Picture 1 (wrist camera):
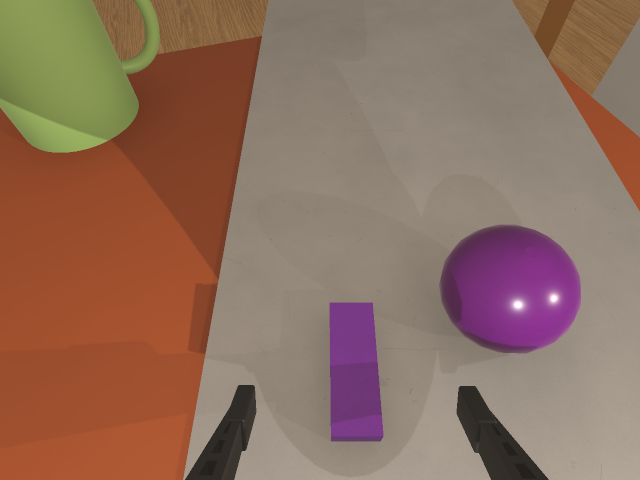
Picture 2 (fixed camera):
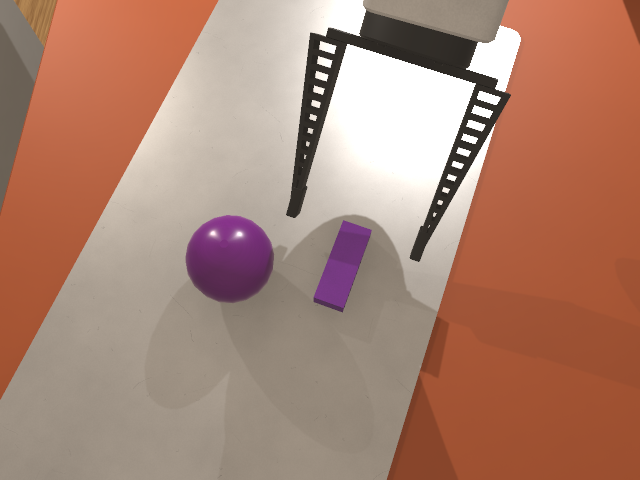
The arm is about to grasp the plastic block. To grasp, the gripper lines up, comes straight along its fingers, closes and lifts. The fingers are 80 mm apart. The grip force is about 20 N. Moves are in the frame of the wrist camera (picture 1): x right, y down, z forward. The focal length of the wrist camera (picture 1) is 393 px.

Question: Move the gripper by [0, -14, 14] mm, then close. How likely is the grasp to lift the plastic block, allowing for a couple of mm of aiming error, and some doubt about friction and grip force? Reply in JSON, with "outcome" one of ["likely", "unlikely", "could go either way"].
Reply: {"outcome": "could go either way"}

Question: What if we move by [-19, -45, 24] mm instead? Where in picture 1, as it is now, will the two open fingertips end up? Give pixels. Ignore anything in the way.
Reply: [223, 280] and [397, 279]

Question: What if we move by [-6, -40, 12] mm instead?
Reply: [245, 294] and [432, 294]
